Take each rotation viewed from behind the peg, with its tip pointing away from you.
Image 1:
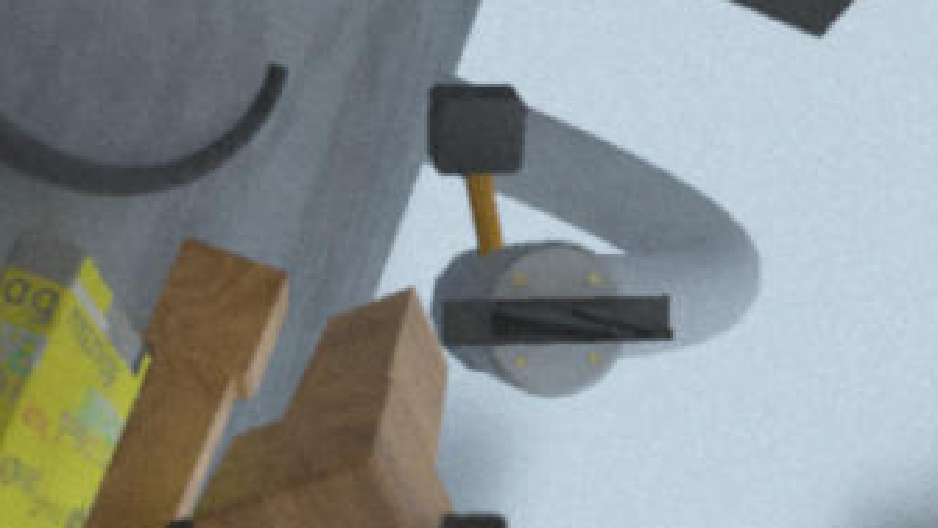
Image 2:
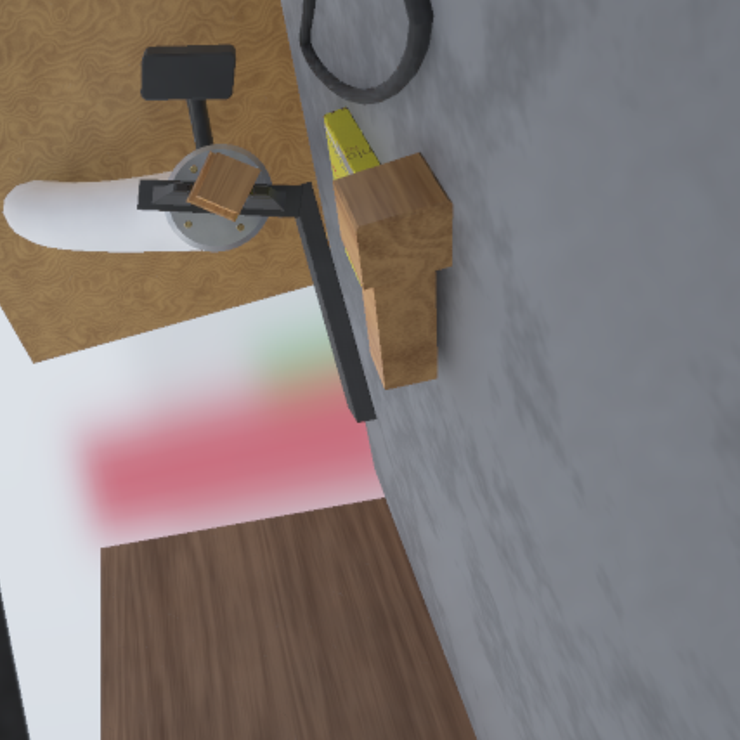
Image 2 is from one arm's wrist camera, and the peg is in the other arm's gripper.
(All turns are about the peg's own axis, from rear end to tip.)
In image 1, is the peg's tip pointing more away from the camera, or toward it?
away
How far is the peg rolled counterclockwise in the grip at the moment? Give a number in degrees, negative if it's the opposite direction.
20
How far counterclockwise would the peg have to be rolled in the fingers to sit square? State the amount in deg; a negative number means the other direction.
-20
